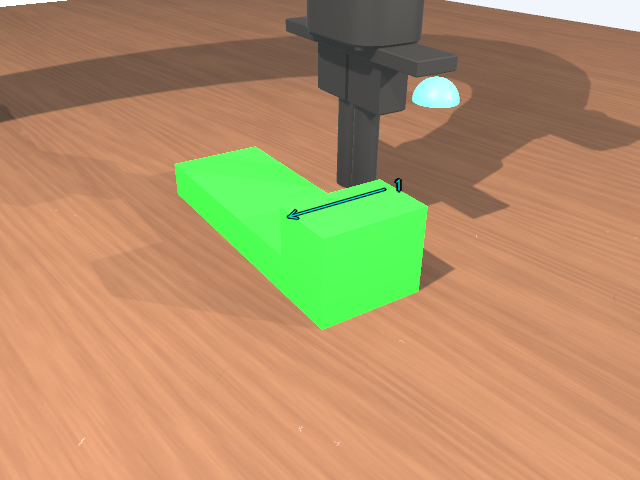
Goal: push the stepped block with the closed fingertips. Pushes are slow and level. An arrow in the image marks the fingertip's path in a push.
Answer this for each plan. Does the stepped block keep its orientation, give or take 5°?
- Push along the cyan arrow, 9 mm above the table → No
